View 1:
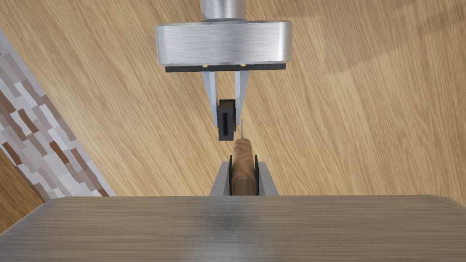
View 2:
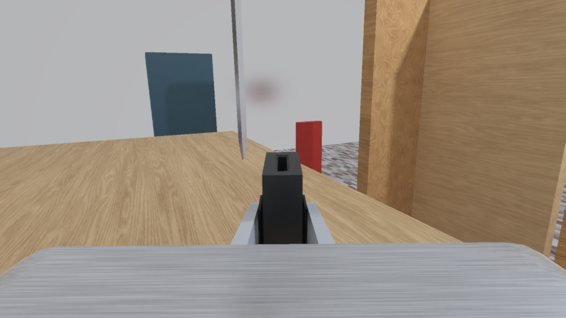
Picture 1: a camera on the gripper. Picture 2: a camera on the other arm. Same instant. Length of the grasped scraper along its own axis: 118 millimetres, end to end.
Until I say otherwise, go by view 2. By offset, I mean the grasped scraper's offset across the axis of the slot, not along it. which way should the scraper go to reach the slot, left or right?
right
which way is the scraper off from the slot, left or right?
left
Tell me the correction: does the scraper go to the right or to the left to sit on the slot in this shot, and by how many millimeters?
To the right, 14.7 millimeters
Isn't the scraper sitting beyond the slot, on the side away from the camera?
Yes
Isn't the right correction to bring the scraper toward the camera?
Yes
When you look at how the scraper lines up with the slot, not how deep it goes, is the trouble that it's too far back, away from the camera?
Yes
